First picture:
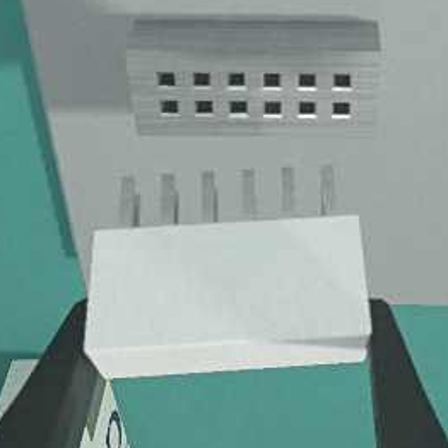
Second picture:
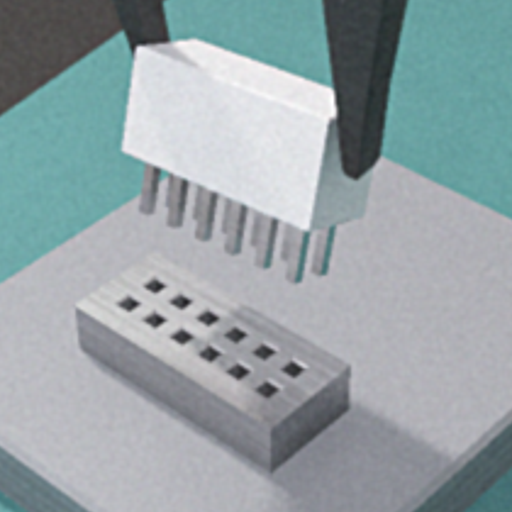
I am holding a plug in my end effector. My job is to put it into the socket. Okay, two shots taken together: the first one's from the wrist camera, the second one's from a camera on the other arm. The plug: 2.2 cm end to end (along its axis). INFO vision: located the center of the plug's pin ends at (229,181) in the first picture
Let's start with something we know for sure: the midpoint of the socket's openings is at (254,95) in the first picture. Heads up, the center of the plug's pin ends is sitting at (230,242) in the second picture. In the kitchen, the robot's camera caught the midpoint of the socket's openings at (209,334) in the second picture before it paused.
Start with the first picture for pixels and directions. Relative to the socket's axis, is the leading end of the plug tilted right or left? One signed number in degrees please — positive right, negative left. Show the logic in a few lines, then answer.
Leading end at (229,181)
20 mm back along its center line: (231,337)
If it were straight, that would be at (212,308)
The difference has a component of 22.4 px right
At about 8.8 px/mm, that's 22.4 / 8.8 = 2.5 mm
Its rear end leans asin(2.5 / 20) = 7° that way, so its leading end points left
Answer: -7
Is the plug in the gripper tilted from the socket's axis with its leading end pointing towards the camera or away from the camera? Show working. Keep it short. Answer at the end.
If it were straight, the plug would be seen about 44° from end-on
It's seen about 64° from end-on
Its rear end leans 64 - 44 = 20° away from the camera, so its leading end points towards the camera
Answer: Towards
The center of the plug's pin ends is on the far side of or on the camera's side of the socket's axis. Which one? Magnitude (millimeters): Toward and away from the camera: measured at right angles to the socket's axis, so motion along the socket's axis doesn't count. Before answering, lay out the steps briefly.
The first picture: leading end at (229,181), socket at (254,95)
The second picture: leading end at (230,242), socket at (209,334)
Let g be the gap along the axis, d the offset away from the first picture's camera, and s the offset to the right in the first picture
s ≈ -2.0 mm
In the first picture it looks 11.6 mm out along the axis: 0.62 g + 0.79 d + 0.01 s = 11.6
In the second picture it looks 3.2 mm across the axis (right is positive): 0.79 d - 0.61 s = 3.2
Solving: g = 15.5 mm, d = 2.5 mm
Answer: 2.5 mm to the far side
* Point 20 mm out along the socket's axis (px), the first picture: (243,193)
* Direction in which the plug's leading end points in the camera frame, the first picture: [-0.07, -0.80, 0.59]
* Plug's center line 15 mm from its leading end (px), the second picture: (248,131)
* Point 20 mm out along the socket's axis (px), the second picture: (204,216)
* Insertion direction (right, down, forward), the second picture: [0.03, 0.80, 0.60]
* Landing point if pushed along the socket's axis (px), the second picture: (233,333)
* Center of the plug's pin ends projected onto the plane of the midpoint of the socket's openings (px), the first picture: (239,107)
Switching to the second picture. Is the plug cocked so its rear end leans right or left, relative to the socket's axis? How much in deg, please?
10° right
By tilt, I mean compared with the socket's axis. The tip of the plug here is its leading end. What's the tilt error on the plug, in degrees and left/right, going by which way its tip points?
10° left
